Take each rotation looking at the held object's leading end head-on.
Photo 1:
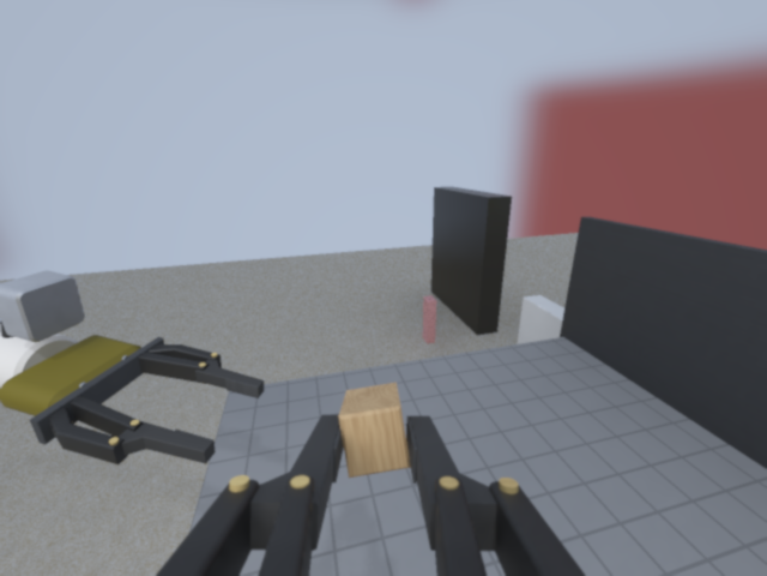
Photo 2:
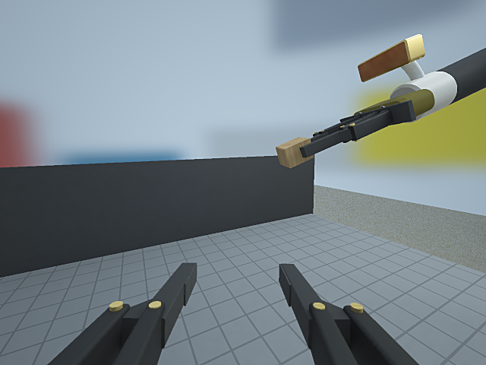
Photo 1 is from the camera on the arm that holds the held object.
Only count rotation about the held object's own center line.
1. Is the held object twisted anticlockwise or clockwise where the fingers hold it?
Clockwise

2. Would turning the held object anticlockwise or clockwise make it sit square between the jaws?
Anticlockwise
